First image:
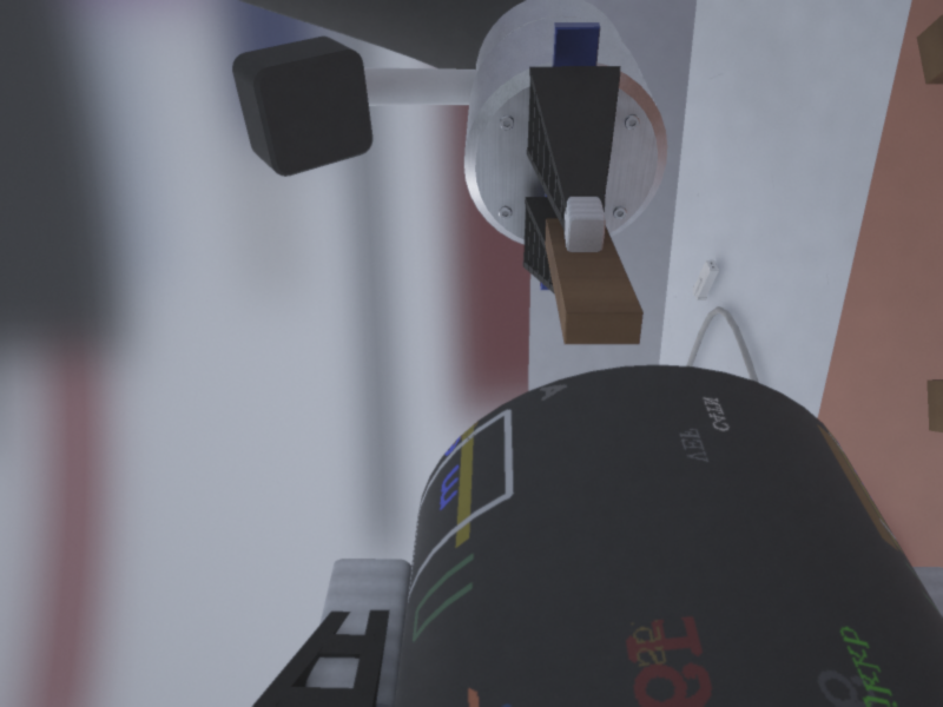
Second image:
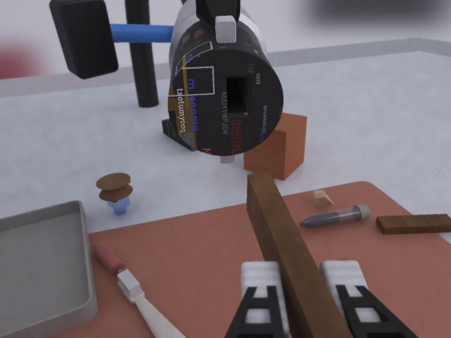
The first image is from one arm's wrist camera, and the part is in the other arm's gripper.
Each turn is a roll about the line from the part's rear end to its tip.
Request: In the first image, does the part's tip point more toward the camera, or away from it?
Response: Toward
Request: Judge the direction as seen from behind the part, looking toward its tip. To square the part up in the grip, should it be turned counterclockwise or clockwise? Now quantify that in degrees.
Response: 0.0 deg
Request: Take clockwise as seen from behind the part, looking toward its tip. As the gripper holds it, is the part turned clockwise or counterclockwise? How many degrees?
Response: 0.0 deg
